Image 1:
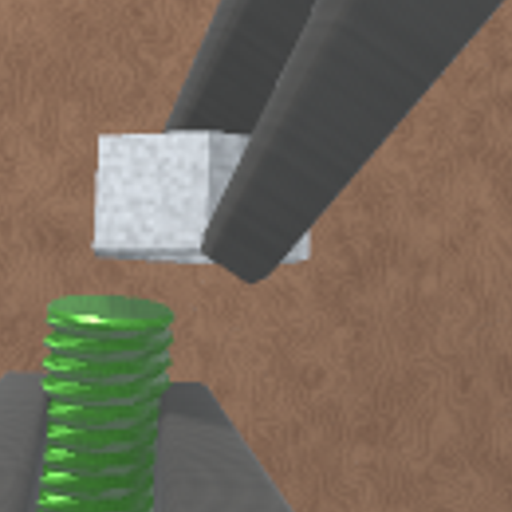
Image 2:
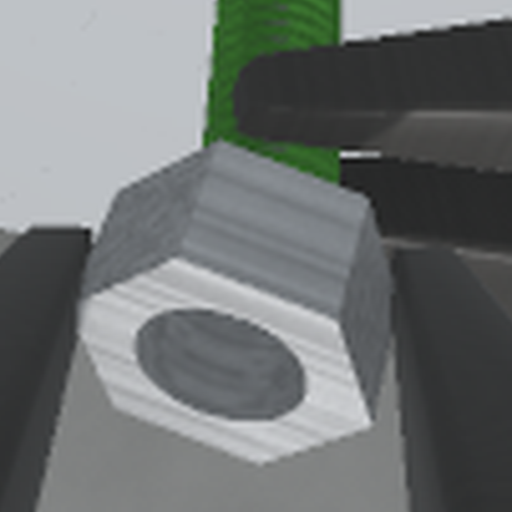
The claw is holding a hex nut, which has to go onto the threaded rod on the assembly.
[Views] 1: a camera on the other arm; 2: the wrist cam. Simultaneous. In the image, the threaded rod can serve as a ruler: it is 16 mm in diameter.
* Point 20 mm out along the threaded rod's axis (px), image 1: (124, 139)
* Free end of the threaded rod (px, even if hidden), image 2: (265, 258)
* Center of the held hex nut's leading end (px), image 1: (197, 258)
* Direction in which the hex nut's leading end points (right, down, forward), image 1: [-0.03, 0.96, -0.29]
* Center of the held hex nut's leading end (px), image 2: (258, 244)
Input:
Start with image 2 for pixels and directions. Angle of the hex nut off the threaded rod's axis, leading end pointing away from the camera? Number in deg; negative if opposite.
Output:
1
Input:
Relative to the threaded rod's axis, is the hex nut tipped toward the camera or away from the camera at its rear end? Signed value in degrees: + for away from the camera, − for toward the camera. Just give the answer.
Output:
-1
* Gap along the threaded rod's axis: 6 mm
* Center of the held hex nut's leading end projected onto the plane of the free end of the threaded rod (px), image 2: (261, 194)
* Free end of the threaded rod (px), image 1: (111, 306)
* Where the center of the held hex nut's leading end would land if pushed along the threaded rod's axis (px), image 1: (194, 306)
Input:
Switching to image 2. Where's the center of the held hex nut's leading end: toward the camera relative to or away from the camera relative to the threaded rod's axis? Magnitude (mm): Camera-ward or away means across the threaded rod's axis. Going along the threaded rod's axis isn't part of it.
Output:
Toward, 11 mm
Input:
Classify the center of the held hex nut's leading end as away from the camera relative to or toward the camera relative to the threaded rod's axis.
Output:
Toward
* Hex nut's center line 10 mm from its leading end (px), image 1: (200, 177)
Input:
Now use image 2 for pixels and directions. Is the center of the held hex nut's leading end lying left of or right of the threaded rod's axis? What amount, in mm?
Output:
Left, 1 mm
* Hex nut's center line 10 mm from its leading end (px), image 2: (230, 332)
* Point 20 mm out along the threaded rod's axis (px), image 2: (255, 441)
